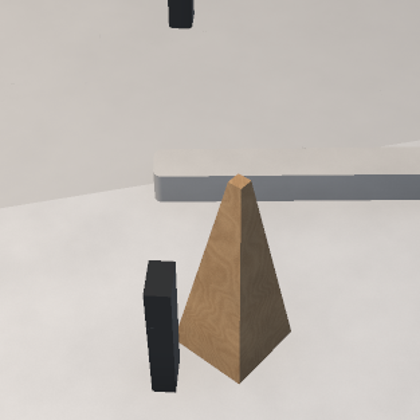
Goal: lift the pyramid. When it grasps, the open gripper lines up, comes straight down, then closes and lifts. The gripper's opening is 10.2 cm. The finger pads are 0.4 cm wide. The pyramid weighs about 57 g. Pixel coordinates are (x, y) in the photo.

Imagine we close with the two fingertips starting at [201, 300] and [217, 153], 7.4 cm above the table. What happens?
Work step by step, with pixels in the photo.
Way in: clear.
The fingers overlap it by 1.0 cm from their tips.
They only catch its edge, so the first finger pushes it aside.
Answer: A finger catches its edge, and pushes it aside.
